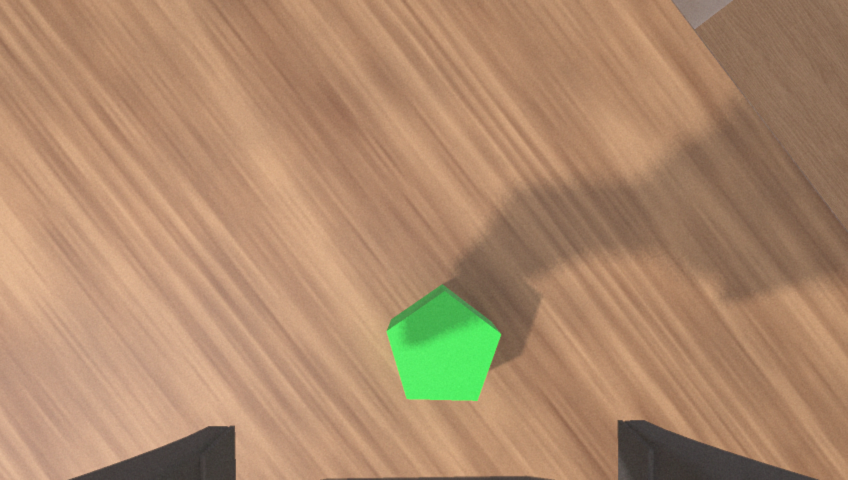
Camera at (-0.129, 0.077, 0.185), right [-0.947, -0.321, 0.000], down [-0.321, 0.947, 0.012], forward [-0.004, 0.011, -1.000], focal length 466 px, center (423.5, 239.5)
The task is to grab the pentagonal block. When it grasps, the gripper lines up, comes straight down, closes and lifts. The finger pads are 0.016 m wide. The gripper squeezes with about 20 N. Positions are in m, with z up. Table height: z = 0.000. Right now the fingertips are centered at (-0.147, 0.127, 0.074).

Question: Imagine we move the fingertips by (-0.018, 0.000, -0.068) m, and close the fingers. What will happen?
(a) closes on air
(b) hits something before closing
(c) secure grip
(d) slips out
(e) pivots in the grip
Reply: c

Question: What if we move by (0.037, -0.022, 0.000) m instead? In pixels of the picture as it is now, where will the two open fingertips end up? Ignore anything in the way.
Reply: (118, 323) and (500, 318)

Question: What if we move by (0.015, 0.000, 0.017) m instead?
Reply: (133, 475) and (582, 469)
